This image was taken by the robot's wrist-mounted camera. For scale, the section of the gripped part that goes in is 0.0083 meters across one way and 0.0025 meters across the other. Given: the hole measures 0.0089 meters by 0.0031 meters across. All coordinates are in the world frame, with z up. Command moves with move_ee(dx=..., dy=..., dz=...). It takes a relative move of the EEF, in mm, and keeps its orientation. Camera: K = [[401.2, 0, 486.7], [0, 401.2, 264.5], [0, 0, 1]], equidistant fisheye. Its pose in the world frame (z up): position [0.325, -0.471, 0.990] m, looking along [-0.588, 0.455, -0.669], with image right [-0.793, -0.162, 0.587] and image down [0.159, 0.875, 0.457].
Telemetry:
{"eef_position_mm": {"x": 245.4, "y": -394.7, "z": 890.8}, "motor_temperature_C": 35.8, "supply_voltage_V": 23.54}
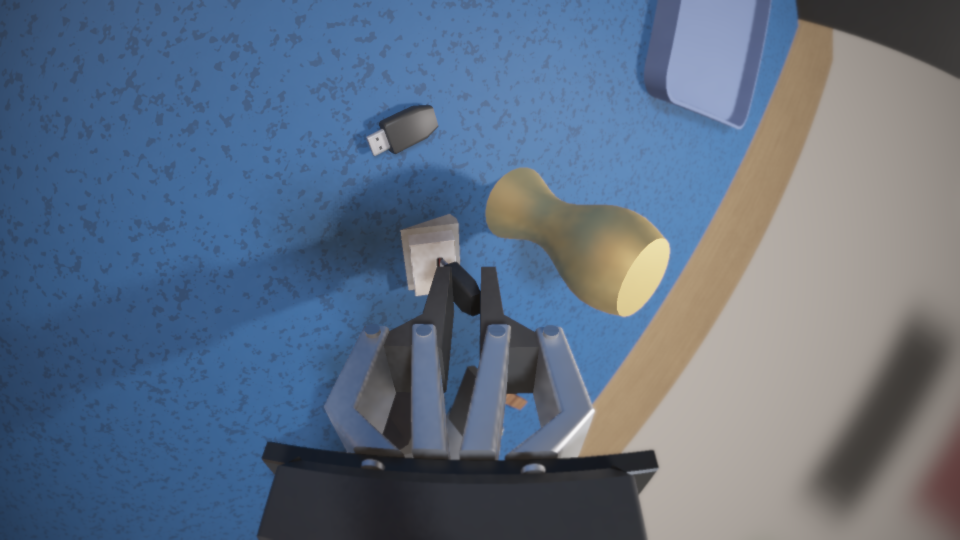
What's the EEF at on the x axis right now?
245.4
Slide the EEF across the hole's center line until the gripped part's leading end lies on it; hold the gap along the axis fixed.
move_ee(dx=-0.6, dy=4.3, dz=-0.1)
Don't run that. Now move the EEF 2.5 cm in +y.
move_ee(dx=0.0, dy=25.0, dz=0.0)
